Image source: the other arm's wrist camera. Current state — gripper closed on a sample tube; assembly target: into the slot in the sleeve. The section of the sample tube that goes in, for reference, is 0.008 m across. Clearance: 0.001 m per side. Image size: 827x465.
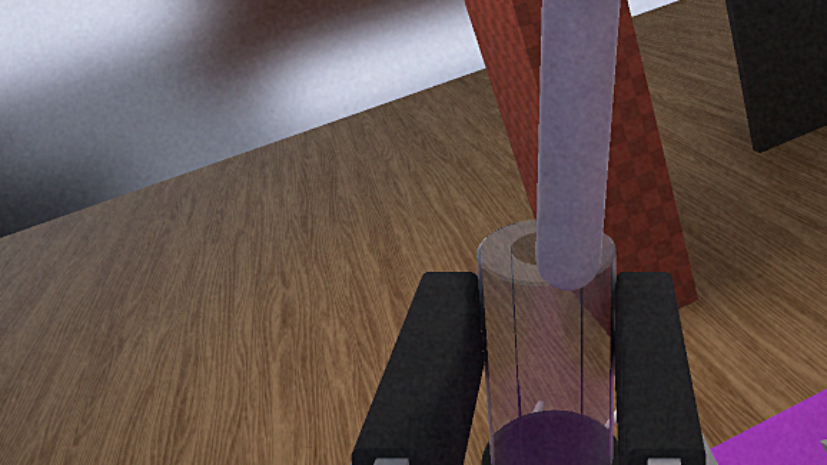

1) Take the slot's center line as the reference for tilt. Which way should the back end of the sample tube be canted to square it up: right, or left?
It should be canted left.
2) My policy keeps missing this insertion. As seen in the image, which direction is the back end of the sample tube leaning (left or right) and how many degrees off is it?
Right, 3 degrees
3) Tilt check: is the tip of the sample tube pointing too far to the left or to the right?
left
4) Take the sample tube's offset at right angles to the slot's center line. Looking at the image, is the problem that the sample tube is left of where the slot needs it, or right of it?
It's right of it.
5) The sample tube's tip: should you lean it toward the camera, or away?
toward
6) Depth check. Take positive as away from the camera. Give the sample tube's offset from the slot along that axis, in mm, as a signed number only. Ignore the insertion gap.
-11.3
